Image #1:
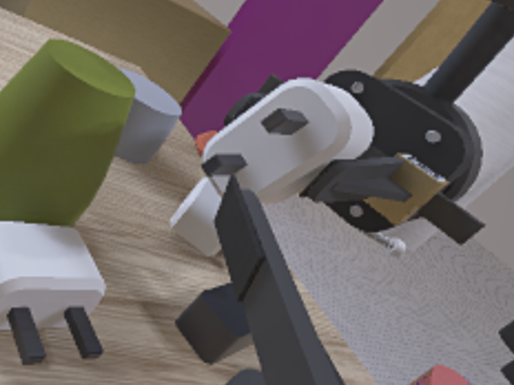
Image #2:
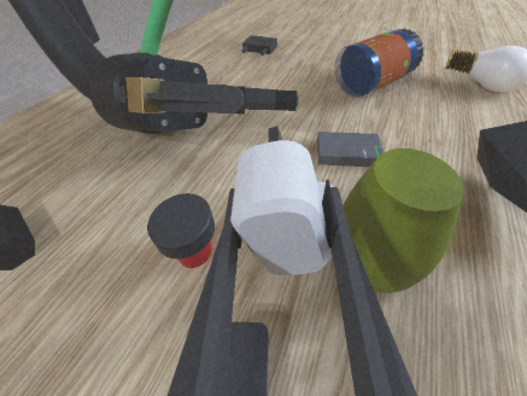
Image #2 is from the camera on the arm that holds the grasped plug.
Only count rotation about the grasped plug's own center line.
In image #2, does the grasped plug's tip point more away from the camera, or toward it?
Away
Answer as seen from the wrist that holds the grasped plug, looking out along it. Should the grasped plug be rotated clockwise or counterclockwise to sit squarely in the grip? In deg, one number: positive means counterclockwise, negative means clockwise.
-15
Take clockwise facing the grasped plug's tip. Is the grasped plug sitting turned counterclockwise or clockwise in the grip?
Clockwise
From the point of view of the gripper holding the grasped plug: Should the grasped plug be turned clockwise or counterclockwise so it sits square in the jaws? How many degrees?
Clockwise, 15 degrees
